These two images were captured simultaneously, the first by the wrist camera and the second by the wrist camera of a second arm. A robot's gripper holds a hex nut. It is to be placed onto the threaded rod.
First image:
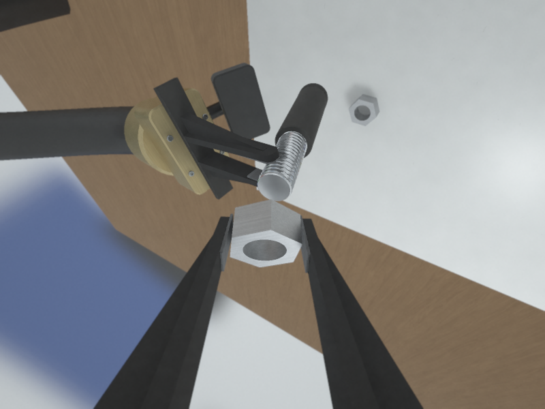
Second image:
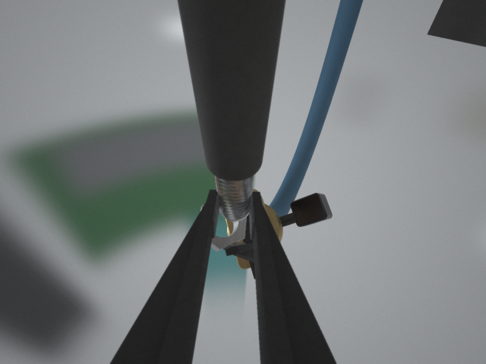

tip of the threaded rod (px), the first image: x=273, y=188
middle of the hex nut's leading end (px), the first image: x=265, y=221
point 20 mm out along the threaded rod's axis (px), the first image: x=262, y=213
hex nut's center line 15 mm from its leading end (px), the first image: x=264, y=247
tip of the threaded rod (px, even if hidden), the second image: x=235, y=207
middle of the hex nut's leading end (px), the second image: x=223, y=221
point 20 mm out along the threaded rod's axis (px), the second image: x=235, y=221
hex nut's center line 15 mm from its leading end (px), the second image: x=220, y=225
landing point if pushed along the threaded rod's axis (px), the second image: x=222, y=210
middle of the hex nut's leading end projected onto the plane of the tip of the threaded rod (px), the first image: x=274, y=199

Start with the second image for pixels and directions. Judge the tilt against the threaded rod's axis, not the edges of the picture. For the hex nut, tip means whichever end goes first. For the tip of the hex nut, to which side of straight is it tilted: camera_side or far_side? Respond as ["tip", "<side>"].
["tip", "camera_side"]

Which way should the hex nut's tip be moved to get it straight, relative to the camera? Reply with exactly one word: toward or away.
away

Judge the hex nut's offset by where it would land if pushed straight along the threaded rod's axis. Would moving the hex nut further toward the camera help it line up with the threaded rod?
No

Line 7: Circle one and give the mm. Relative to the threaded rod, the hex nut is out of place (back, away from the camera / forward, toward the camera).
Forward, toward the camera, 1.1 mm

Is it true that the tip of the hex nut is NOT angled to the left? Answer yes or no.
yes
